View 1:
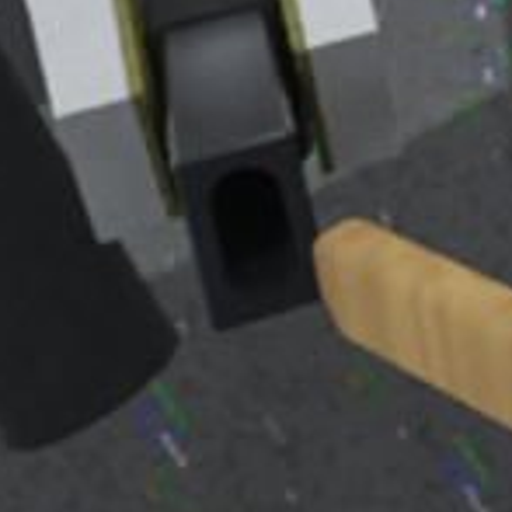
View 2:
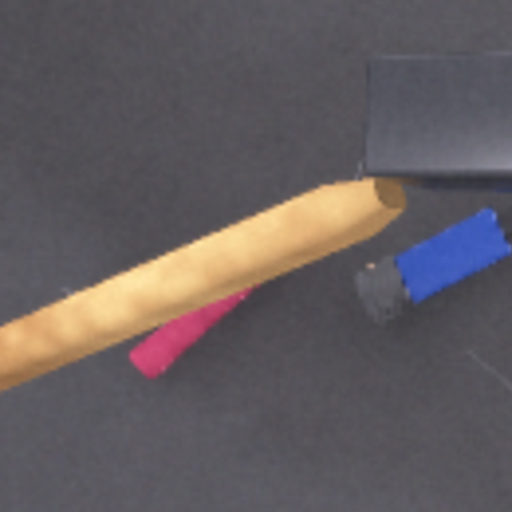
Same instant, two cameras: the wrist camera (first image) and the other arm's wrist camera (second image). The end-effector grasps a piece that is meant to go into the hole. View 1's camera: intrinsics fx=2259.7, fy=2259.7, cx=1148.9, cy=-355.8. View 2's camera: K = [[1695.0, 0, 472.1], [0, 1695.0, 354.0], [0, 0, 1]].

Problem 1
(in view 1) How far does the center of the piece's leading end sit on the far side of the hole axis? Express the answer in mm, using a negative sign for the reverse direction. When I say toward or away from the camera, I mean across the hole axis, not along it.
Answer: +4
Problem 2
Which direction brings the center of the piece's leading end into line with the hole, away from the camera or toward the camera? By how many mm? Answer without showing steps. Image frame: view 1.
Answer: toward, 4 mm
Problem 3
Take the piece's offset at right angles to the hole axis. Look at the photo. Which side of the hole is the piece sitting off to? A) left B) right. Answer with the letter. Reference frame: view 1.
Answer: B
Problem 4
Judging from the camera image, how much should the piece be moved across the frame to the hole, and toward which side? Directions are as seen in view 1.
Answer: 5 mm toward the left
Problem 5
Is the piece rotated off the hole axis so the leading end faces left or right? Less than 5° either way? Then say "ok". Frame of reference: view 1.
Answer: left
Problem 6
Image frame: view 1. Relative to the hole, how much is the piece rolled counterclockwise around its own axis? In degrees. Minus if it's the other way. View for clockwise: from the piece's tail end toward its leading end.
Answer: -2
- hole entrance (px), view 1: (253, 232)
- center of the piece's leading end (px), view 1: (333, 267)
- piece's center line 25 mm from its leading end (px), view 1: (496, 350)
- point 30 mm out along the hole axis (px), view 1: (280, 390)
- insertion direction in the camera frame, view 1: [-0.42, -0.13, 0.90]
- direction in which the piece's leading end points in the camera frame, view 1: [-0.73, -0.06, 0.69]
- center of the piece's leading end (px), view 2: (390, 193)
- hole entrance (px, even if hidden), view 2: (402, 126)
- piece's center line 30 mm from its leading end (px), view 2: (105, 315)
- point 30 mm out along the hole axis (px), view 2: (87, 127)
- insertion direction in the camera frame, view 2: [0.93, 0.05, -0.36]
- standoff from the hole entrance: 3 mm
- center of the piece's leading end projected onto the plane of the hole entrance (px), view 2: (418, 193)
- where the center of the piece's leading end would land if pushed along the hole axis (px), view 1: (330, 255)
